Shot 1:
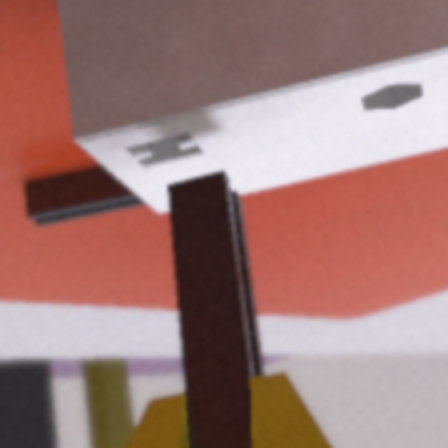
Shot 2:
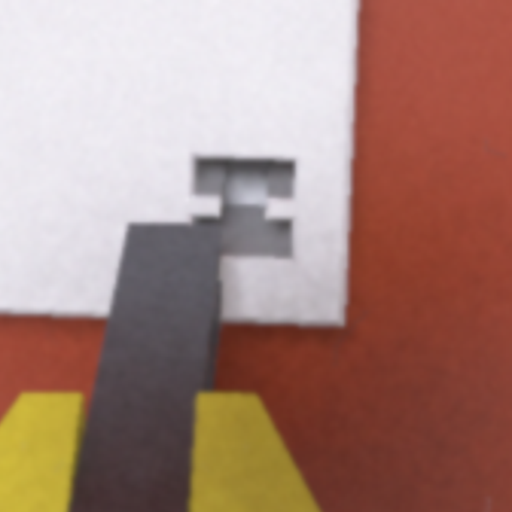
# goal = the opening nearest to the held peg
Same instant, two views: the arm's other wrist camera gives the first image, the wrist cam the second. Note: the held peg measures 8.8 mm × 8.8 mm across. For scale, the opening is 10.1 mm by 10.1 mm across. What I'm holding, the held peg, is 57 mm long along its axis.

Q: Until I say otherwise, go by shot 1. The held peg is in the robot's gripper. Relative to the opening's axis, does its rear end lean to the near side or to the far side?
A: Near side
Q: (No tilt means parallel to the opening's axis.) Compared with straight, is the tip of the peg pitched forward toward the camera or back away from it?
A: The tip is pitched back away from the camera.
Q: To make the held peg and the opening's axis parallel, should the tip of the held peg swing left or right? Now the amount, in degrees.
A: Left, 2.7 deg
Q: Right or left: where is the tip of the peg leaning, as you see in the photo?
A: right
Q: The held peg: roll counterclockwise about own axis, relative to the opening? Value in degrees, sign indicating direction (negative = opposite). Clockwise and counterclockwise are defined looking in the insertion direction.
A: 1.9
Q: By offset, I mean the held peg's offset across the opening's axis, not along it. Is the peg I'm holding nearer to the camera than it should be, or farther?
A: It's nearer than it should be.
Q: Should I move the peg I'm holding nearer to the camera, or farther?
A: I should move it farther.
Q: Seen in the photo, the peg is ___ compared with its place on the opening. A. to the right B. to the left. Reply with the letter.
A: A
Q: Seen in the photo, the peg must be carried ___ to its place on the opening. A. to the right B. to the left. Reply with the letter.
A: B
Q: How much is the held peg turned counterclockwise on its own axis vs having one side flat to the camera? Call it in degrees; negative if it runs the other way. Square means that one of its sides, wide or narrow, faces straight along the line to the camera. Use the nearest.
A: 14.8
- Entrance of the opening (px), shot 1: (164, 151)
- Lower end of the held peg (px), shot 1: (204, 191)
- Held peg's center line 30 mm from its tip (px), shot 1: (226, 385)
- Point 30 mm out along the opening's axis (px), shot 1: (193, 343)
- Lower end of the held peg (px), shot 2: (175, 264)
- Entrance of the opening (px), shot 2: (242, 208)
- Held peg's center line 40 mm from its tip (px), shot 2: (137, 509)
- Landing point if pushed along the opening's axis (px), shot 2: (181, 242)
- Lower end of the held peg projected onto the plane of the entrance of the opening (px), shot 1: (195, 135)
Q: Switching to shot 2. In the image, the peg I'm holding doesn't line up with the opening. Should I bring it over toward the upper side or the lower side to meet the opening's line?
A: upper
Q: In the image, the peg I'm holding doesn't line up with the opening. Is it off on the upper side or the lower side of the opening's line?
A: lower
